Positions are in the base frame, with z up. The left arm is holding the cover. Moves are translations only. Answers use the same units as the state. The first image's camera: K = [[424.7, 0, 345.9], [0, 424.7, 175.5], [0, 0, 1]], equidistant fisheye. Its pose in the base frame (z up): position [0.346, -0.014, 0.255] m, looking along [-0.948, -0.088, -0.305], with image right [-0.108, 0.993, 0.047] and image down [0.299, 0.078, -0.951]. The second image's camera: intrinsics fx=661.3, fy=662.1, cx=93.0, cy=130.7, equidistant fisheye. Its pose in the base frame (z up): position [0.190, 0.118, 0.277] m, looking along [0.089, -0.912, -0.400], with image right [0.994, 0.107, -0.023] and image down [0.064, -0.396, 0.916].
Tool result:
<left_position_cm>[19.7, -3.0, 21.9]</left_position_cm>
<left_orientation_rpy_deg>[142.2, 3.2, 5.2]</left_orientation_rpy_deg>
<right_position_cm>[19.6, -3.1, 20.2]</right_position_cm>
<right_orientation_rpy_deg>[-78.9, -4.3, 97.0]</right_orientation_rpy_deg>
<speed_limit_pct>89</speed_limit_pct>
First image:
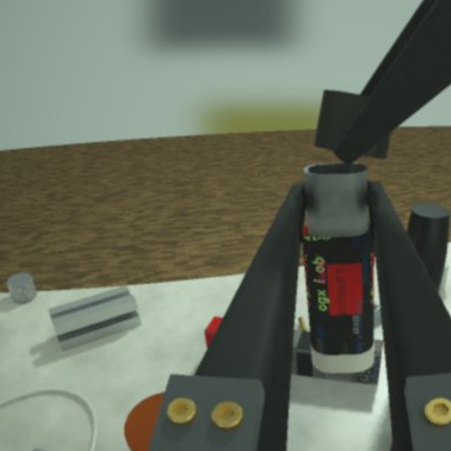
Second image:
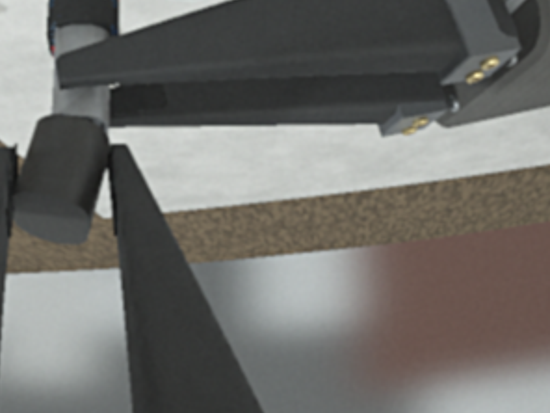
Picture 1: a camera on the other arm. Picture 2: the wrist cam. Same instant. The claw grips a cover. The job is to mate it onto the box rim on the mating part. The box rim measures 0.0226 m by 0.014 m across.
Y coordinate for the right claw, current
-3.1
